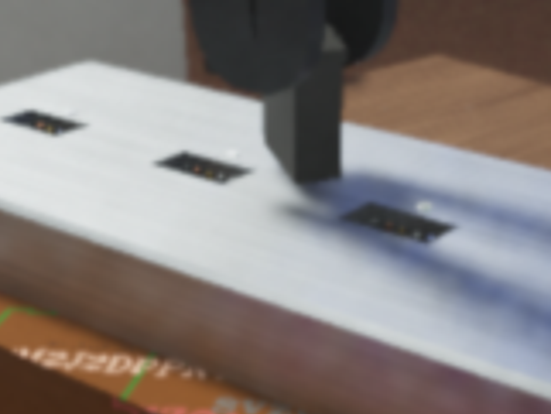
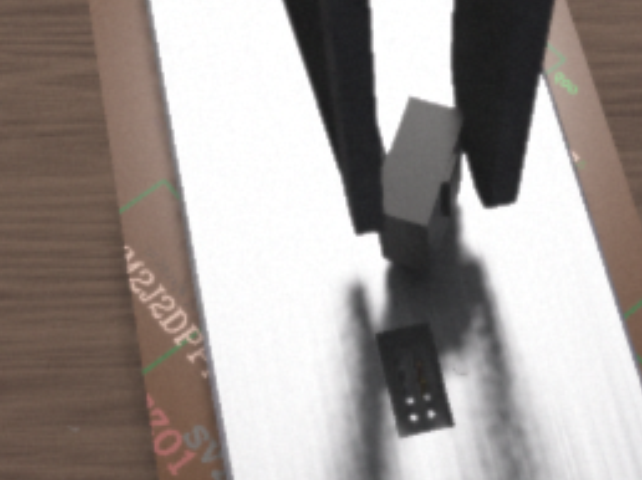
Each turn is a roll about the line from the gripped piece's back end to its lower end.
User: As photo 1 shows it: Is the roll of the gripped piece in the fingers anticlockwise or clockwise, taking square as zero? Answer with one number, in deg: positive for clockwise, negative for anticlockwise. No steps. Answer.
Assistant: +30.9
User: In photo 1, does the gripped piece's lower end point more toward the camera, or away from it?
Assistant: Away
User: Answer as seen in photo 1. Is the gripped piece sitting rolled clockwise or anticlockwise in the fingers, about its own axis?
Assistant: Clockwise
